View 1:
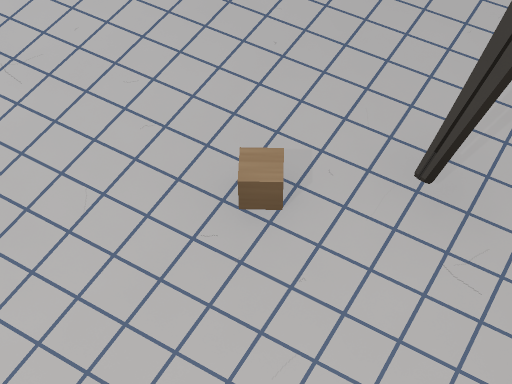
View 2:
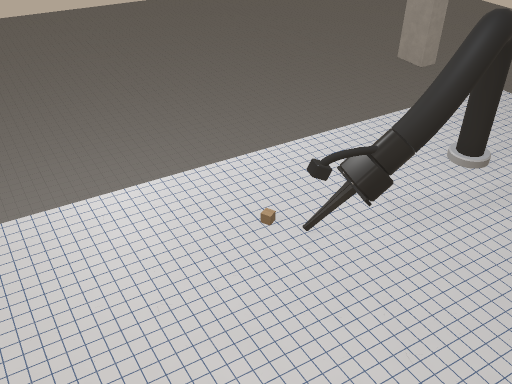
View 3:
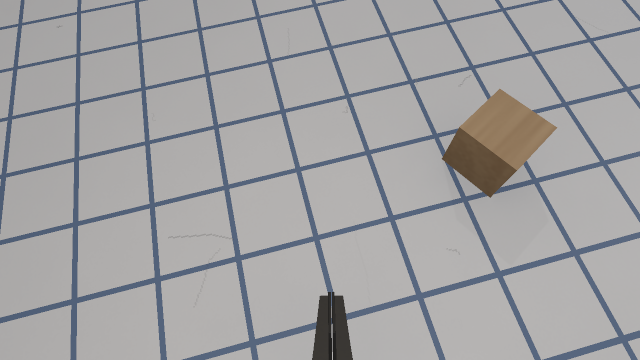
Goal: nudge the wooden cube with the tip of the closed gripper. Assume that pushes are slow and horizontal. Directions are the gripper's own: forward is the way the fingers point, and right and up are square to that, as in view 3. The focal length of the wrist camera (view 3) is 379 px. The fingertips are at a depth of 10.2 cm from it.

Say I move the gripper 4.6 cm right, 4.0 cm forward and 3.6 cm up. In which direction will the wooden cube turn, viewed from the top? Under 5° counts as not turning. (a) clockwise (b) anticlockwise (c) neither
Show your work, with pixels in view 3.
The push goes from [331, 310] to [468, 135].
In view 3, it goes mostly up.
The center of mass is at [494, 144].
The push's line passes left of the center of mass.
Pushing up, left of the center of mass, turns it clockwise.
Answer: a

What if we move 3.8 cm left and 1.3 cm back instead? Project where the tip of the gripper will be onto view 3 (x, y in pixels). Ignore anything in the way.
[175, 348]

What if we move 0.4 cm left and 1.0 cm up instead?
[315, 278]
